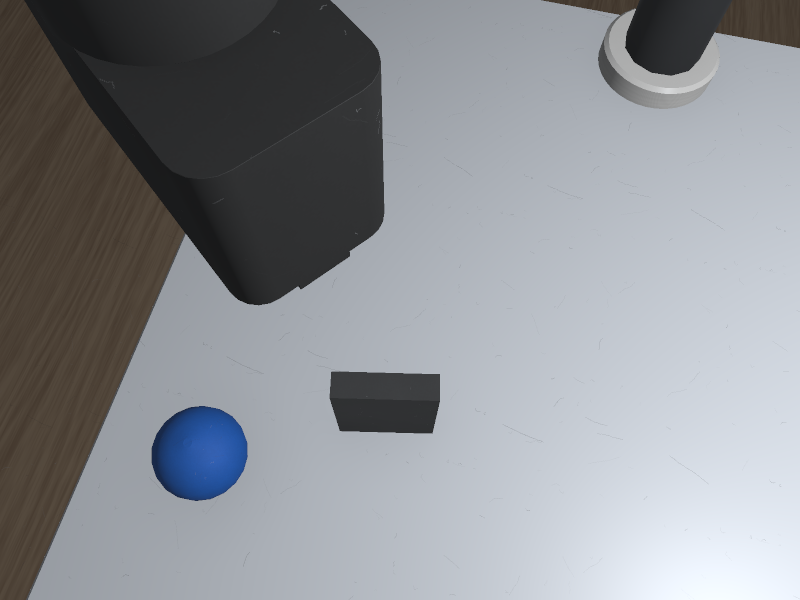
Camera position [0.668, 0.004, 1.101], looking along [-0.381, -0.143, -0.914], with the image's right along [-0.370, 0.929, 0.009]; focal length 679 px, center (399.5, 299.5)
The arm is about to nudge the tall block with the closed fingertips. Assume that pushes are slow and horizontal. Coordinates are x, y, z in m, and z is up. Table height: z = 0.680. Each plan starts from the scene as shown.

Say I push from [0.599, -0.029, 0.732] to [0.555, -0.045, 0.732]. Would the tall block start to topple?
Yes

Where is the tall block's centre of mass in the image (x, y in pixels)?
[385, 405]

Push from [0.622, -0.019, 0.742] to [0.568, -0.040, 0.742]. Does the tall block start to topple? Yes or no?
Yes
